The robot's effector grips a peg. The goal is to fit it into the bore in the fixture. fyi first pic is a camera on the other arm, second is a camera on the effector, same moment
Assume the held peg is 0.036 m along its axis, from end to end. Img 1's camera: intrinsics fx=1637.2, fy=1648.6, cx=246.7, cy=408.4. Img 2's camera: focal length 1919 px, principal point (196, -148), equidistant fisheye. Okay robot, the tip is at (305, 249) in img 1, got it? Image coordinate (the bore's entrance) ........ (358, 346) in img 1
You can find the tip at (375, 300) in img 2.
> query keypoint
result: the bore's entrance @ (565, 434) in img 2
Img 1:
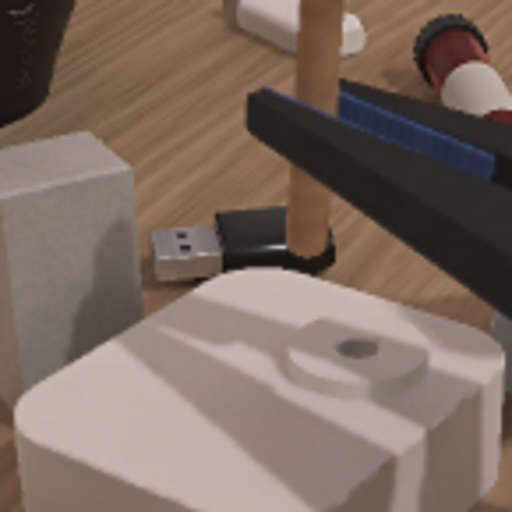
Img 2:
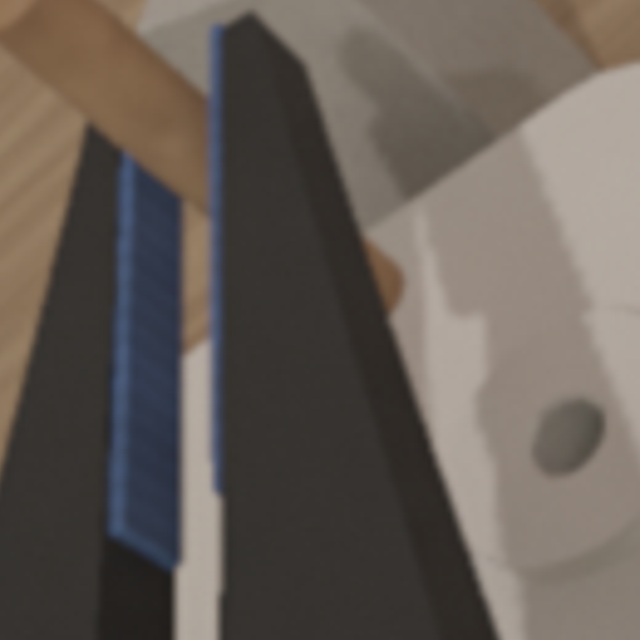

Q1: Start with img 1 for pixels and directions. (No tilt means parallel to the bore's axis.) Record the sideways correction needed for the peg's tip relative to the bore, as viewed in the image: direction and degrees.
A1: Right, 4°

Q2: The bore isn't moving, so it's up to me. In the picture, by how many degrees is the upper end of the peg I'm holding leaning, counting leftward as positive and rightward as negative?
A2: -4°

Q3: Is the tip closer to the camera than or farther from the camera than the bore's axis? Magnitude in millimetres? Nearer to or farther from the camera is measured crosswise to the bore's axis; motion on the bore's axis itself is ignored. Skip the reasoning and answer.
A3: 0.1 mm farther
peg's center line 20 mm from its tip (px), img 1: (315, 107)
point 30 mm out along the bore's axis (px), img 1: (359, 140)
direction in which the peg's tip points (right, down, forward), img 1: [-0.04, 0.85, 0.53]
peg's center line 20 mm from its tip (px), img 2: (186, 140)
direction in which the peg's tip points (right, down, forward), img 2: [0.61, 0.61, 0.50]
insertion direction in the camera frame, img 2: [0.65, 0.63, 0.44]
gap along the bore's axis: 14.6 mm
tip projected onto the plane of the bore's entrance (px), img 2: (499, 403)
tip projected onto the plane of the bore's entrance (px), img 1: (307, 346)
